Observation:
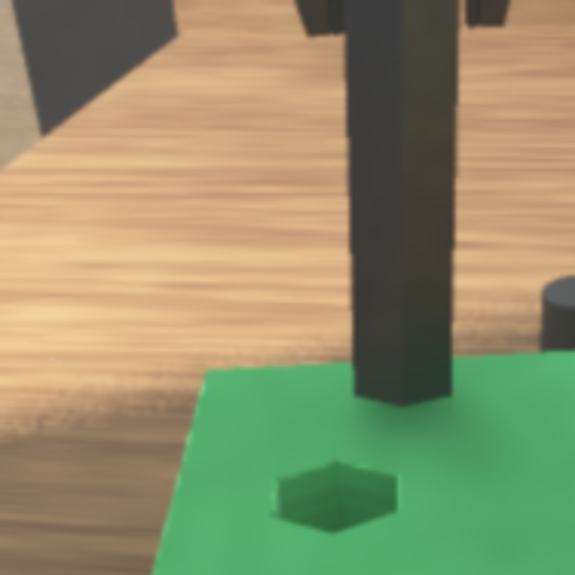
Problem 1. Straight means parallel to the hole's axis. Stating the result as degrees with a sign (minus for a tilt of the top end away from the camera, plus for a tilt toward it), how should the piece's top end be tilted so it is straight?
+4°
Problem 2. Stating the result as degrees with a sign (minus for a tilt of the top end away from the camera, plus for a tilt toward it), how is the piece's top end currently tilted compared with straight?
-4°
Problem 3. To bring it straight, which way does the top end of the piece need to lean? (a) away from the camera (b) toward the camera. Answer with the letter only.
b
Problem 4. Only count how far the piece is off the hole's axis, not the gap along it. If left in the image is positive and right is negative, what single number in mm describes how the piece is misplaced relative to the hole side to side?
-12.1 mm
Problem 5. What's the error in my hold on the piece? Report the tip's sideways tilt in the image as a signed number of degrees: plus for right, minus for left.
-3°
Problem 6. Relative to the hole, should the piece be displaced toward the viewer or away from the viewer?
Toward the viewer
